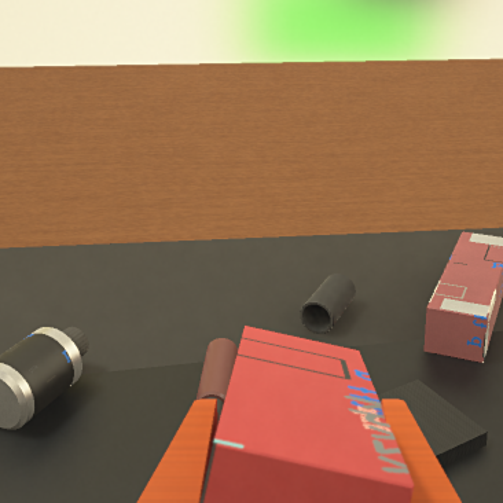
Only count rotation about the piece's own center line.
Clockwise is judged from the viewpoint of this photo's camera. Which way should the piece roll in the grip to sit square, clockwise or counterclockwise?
Counterclockwise
